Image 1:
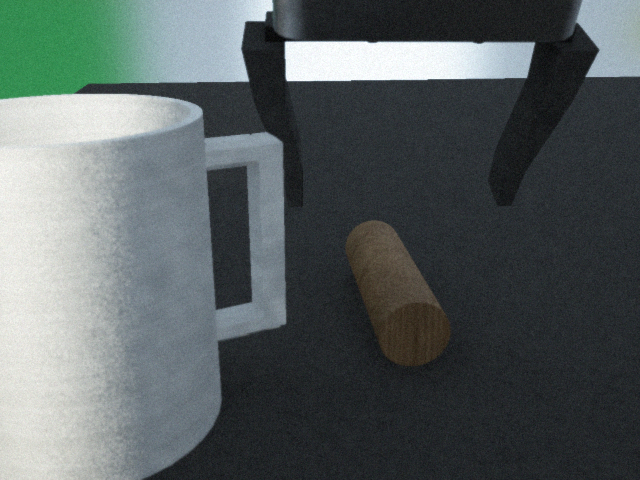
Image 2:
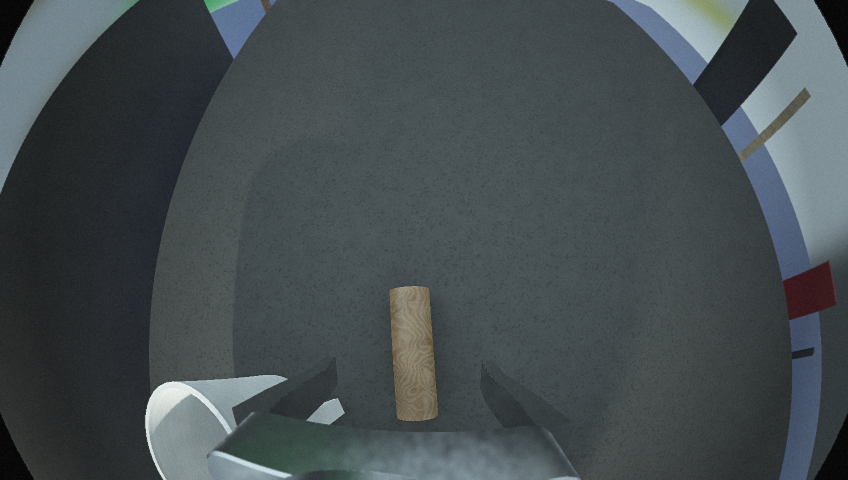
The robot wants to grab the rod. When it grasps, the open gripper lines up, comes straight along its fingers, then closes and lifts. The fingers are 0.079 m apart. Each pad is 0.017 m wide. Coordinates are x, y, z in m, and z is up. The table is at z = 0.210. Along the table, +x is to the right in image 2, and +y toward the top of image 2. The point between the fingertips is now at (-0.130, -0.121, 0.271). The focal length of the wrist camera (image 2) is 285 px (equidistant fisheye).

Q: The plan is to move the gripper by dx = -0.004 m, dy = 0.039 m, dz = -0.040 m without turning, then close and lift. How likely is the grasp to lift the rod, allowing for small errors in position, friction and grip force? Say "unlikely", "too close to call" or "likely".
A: too close to call

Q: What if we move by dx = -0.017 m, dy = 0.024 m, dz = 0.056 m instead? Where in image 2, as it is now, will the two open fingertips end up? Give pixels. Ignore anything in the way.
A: (258, 315) and (461, 326)

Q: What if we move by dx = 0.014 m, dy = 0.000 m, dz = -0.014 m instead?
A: (366, 371) and (500, 370)
